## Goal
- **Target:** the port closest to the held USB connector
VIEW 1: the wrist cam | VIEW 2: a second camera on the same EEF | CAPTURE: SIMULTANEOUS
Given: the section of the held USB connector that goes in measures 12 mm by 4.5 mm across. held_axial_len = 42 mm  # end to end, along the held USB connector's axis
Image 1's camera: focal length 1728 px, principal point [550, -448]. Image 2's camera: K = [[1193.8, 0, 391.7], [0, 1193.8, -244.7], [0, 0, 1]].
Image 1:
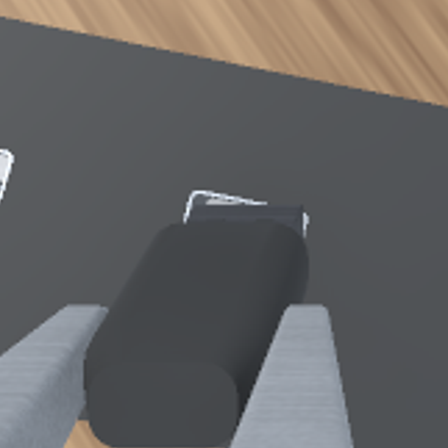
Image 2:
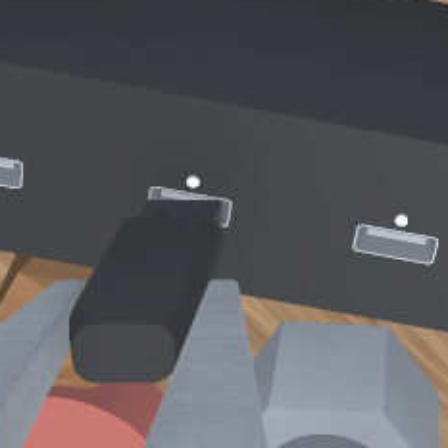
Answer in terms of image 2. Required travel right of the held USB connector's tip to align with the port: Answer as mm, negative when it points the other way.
0
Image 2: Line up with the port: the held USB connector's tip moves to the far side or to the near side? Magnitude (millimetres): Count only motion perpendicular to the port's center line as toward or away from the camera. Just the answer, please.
1 mm to the near side
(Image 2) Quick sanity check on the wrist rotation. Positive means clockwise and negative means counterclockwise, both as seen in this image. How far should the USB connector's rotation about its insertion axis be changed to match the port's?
11°
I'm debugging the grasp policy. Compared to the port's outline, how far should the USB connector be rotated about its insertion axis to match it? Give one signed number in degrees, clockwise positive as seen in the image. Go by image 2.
11°
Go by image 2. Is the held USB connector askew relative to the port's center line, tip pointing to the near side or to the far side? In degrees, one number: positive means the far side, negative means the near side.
22
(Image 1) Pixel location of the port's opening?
[244, 228]
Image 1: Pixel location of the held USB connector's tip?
[248, 224]
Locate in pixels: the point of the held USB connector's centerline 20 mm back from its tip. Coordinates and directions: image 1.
[213, 298]
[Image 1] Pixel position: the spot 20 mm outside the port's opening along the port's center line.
[221, 221]
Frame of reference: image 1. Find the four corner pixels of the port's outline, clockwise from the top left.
[194, 192], [305, 214], [294, 264], [181, 241]
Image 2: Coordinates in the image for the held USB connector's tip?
[184, 213]
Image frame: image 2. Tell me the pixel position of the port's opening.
[189, 206]
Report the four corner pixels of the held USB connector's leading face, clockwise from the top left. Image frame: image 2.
[146, 199], [222, 199], [222, 227], [146, 227]
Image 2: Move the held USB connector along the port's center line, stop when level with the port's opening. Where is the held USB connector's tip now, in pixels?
[185, 208]
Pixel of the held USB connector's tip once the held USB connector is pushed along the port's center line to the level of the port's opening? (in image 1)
[249, 224]
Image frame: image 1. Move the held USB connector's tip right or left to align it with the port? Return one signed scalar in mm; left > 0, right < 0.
1
